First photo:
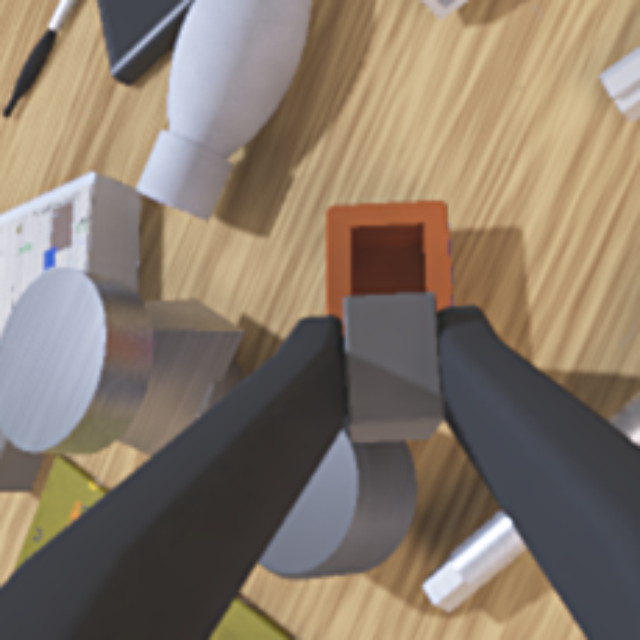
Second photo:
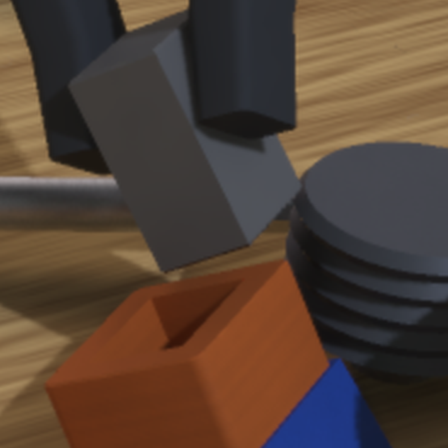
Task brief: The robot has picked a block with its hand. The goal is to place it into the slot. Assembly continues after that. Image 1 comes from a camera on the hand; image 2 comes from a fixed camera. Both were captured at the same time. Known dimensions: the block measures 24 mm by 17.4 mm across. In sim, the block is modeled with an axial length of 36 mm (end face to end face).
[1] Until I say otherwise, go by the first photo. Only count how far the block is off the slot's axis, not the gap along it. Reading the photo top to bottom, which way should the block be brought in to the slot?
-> Toward the top
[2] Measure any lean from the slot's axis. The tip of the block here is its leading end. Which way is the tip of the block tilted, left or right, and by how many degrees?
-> Left, 5 degrees
